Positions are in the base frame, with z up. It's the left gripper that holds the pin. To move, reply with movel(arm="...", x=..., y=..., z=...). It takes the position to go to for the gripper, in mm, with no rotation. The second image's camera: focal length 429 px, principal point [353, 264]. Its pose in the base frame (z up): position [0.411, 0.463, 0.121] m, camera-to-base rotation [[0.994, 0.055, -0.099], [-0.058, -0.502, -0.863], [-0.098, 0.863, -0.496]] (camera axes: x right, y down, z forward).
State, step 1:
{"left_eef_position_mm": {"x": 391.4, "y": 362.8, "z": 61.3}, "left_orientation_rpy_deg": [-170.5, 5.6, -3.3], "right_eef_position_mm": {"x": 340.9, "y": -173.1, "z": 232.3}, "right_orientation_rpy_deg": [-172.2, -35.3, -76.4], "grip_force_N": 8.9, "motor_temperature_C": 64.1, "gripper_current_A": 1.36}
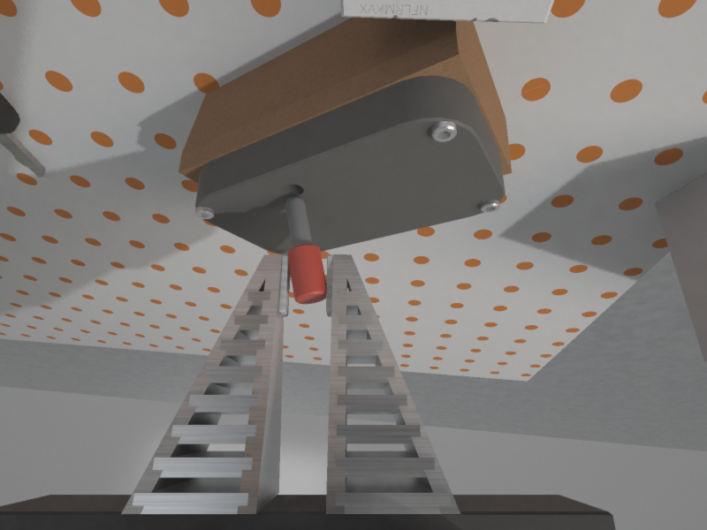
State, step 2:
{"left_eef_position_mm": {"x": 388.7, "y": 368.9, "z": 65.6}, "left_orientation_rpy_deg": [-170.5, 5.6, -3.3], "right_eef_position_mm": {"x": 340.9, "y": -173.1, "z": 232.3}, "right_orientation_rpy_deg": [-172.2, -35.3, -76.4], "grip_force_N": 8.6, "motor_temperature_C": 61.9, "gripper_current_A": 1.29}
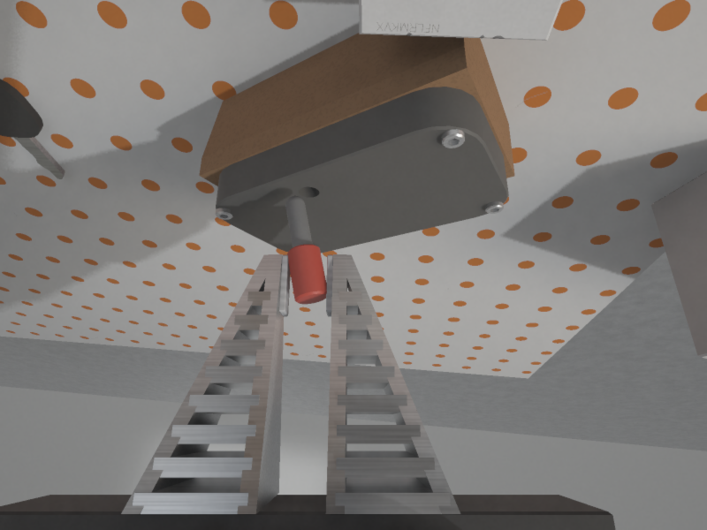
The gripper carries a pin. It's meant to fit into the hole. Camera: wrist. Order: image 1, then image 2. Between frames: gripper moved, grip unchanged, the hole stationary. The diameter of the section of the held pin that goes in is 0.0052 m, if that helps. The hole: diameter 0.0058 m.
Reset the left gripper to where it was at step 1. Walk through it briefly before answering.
Now at {"x": 388.7, "y": 368.9, "z": 65.6}
Move by {"x": 2.7, "y": -6.1, "z": -4.3}
x: 388.7 + 2.7 = 391.4
y: 368.9 - 6.1 = 362.8
z: 65.6 - 4.3 = 61.3
So: movel(arm="left", x=391.4, y=362.8, z=61.3)
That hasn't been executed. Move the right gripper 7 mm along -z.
movel(arm="right", x=340.9, y=-173.1, z=225.3)
